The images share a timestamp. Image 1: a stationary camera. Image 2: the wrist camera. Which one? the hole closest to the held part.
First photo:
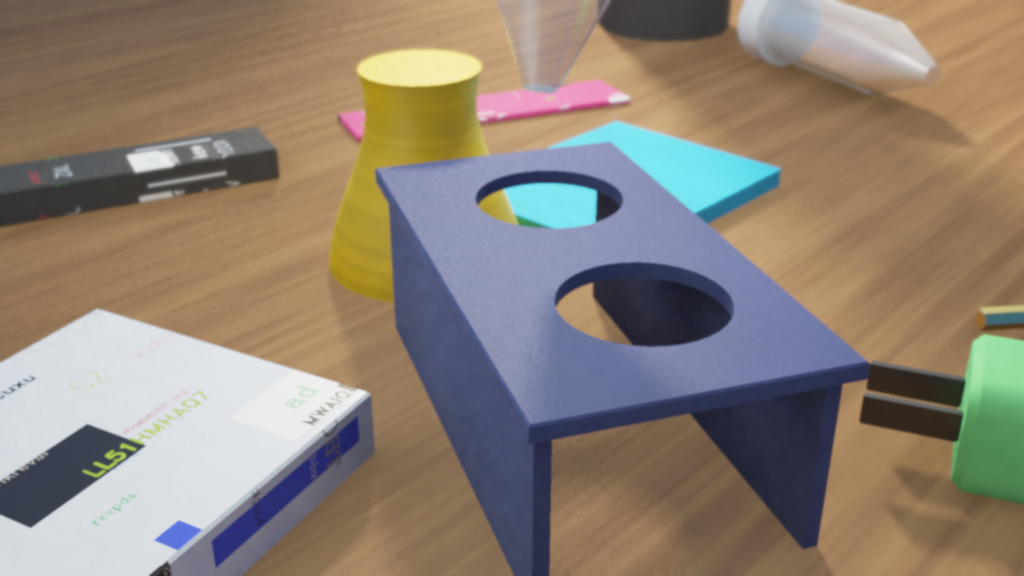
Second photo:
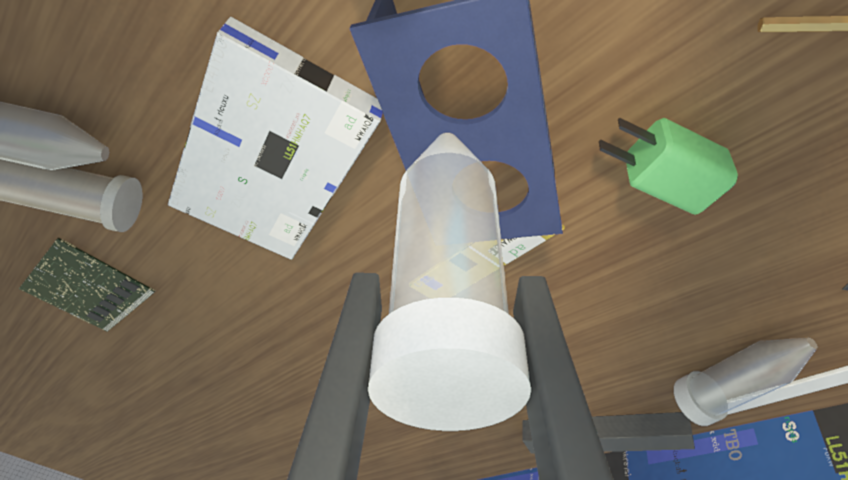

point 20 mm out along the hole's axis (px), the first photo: (550, 107)
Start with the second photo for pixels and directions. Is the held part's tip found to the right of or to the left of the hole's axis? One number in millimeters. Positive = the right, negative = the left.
-2
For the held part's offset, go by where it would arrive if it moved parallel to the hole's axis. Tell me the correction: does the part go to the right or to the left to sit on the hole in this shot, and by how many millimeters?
To the right, 2 millimeters
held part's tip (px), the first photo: (540, 89)
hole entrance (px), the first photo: (549, 197)
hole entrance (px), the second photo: (462, 86)
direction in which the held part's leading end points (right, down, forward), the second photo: [0.03, -0.71, 0.71]
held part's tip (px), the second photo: (447, 142)
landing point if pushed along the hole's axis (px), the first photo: (538, 206)
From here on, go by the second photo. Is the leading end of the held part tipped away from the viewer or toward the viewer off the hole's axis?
away
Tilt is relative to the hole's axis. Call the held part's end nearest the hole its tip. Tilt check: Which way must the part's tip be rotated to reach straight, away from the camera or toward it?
The tip must be rotated 3° toward the camera.
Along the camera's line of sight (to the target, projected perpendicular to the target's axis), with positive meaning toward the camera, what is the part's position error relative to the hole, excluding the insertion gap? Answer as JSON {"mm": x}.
{"mm": -5}
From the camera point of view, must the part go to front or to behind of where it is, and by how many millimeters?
To front, 5 mm
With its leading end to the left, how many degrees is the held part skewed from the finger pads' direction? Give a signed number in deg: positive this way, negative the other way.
0
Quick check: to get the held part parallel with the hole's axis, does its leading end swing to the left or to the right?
right
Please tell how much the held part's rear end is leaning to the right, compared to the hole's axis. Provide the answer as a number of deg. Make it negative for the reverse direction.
6
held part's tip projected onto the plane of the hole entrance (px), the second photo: (454, 98)
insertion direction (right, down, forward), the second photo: [0.13, -0.73, 0.67]
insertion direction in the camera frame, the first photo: [0.00, 0.89, 0.46]
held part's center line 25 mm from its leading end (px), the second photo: (447, 191)
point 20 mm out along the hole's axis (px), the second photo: (456, 120)
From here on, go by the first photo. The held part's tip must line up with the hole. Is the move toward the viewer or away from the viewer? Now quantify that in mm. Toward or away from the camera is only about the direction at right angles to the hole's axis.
5 mm away
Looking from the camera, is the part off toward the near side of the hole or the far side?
Near side
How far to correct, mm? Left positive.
-2 mm
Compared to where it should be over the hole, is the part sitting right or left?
left
